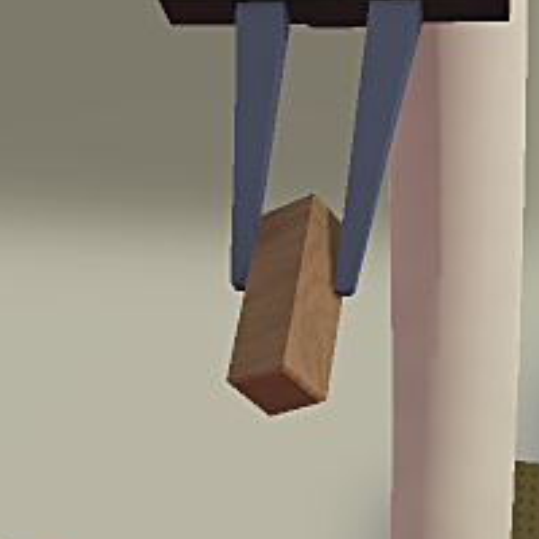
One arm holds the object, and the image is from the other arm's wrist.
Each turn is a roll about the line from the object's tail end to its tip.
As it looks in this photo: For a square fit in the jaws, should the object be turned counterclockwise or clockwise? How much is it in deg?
Clockwise, 28.9°

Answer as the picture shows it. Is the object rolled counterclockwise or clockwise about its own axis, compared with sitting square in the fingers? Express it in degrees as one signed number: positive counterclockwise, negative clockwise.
28.9

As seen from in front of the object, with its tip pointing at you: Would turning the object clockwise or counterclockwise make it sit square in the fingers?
Clockwise

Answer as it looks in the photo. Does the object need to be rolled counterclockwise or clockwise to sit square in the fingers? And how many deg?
Clockwise, 28.9°
